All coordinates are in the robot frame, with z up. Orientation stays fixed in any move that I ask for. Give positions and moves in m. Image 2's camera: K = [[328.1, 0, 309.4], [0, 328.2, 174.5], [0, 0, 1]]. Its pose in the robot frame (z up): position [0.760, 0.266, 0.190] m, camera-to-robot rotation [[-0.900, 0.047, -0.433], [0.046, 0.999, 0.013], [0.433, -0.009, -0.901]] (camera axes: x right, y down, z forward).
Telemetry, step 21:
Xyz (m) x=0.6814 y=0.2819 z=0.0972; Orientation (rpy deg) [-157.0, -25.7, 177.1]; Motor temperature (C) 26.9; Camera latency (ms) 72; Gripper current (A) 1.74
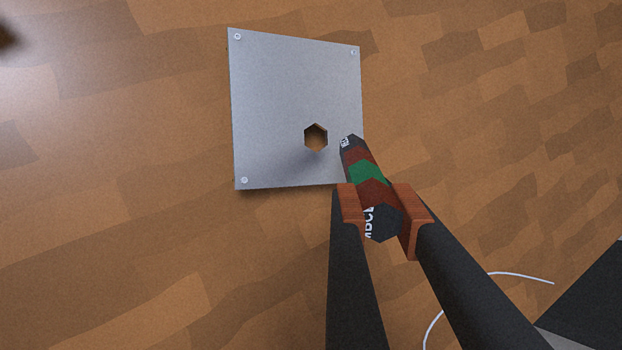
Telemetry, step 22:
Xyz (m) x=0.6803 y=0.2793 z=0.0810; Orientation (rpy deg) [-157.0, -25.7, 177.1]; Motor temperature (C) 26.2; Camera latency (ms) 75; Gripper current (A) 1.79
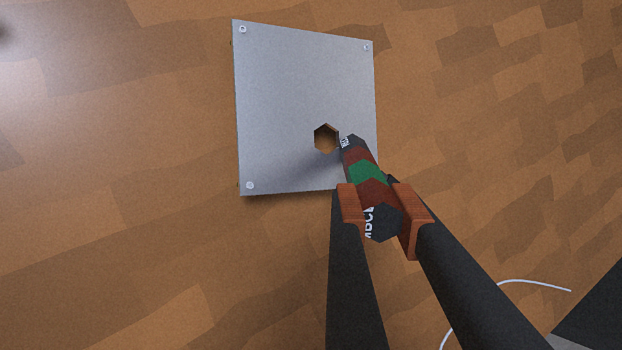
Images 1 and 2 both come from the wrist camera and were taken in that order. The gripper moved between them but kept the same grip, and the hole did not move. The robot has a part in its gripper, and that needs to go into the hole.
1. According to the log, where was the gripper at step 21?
x=0.6814 y=0.2819 z=0.0972

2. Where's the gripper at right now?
x=0.6803 y=0.2793 z=0.0810

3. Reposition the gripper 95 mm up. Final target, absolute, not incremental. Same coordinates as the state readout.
x=0.6803 y=0.2793 z=0.1760

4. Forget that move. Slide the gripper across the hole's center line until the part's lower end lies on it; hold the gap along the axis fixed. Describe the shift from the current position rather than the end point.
x=0.0141 y=-0.0053 z=0.0000
